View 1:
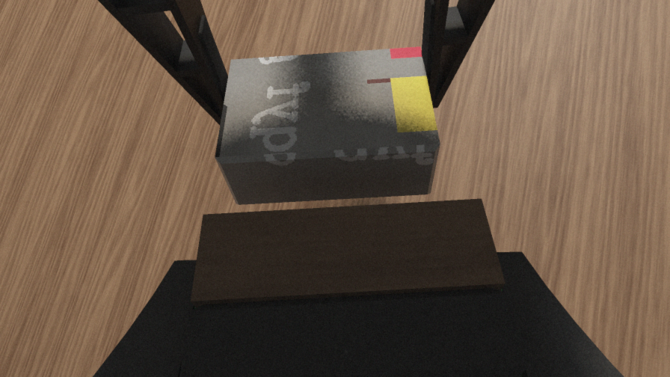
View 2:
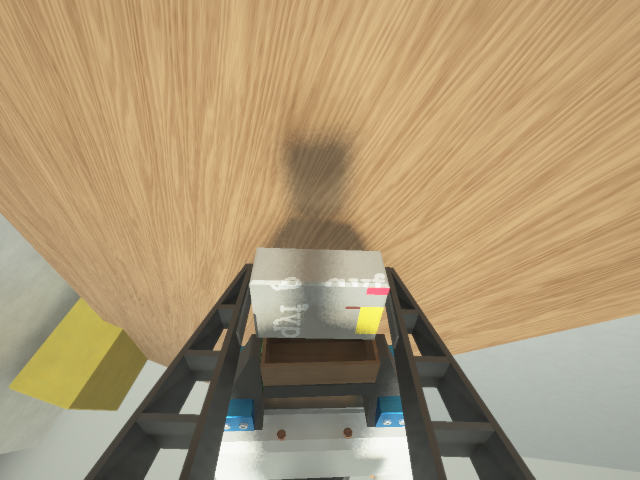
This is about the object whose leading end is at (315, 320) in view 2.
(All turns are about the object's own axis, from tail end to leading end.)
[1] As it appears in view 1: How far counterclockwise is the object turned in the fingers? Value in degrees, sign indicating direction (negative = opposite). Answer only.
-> -2
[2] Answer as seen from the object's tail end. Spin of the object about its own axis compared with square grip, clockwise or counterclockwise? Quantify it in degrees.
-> 2° counterclockwise
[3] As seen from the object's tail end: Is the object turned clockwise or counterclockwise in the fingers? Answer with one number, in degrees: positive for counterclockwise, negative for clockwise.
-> 2
